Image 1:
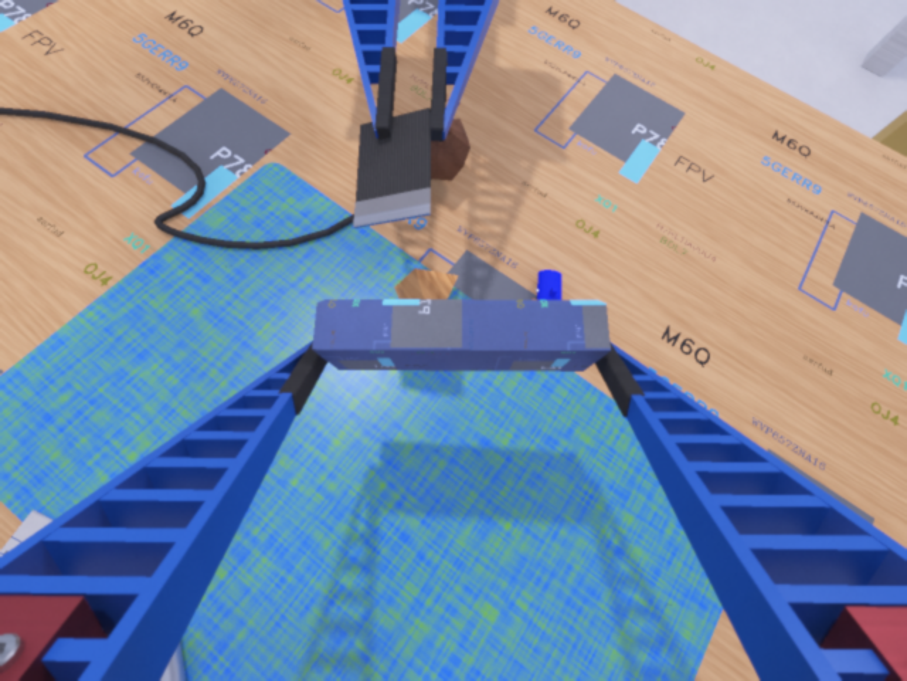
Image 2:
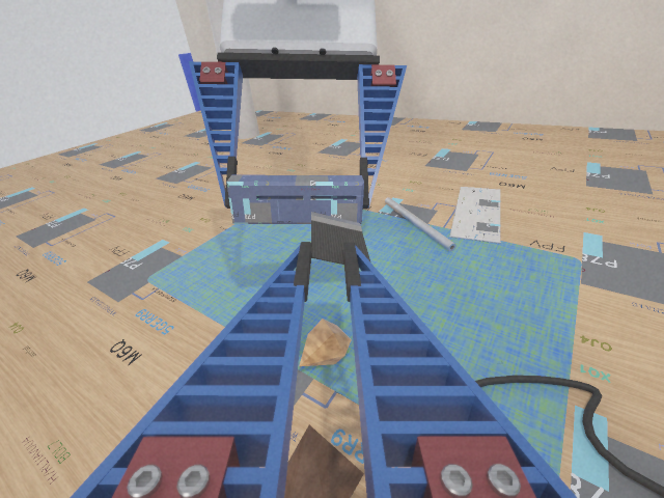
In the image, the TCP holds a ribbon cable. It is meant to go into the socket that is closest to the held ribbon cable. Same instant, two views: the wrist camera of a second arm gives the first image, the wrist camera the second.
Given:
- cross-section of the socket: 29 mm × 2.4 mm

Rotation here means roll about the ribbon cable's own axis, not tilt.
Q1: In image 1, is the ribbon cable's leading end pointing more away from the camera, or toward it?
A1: toward
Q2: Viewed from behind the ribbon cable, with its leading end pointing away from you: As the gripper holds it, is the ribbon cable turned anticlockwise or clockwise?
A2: clockwise
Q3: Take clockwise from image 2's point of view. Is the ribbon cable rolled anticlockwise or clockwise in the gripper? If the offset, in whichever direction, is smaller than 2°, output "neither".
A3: clockwise
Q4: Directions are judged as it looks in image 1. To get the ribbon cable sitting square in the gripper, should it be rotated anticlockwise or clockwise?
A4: clockwise
